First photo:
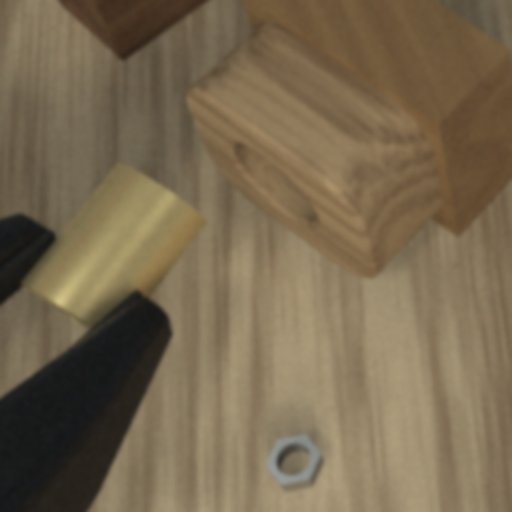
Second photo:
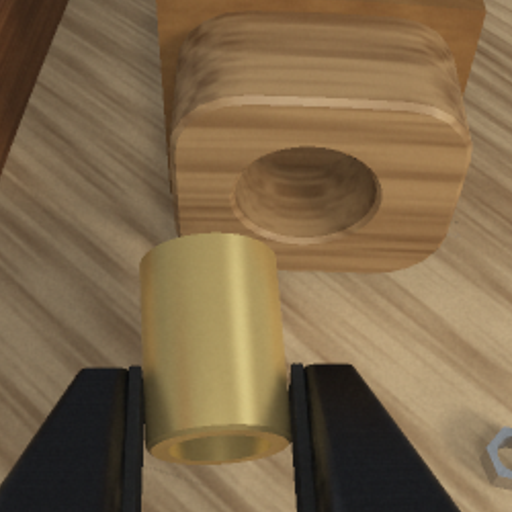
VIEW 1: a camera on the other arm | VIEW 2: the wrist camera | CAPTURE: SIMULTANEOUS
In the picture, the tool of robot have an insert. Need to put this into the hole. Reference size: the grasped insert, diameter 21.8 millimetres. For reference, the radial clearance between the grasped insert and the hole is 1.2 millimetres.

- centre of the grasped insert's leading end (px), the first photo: (162, 193)
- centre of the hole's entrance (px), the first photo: (273, 185)
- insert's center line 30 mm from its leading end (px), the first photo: (67, 314)
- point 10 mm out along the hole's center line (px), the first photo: (238, 218)
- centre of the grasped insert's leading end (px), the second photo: (207, 265)
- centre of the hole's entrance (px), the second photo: (306, 198)
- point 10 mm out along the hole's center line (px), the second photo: (307, 245)
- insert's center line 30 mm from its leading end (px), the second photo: (219, 448)
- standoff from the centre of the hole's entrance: 15.2 mm
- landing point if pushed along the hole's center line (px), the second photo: (210, 192)
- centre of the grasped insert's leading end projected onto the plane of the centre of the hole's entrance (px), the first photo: (216, 142)
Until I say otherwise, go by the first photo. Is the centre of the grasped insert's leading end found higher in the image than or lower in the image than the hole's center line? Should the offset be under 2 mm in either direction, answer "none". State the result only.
higher
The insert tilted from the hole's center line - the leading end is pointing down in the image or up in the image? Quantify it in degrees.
up, 9°
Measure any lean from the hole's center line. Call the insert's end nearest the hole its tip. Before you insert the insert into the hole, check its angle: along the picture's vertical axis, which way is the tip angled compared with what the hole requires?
Up
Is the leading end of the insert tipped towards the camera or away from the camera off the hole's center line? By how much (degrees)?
towards, 6°
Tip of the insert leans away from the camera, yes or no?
No
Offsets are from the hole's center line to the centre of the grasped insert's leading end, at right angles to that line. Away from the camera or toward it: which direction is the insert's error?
Away from the camera.
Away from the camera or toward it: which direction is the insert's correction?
Toward the camera.
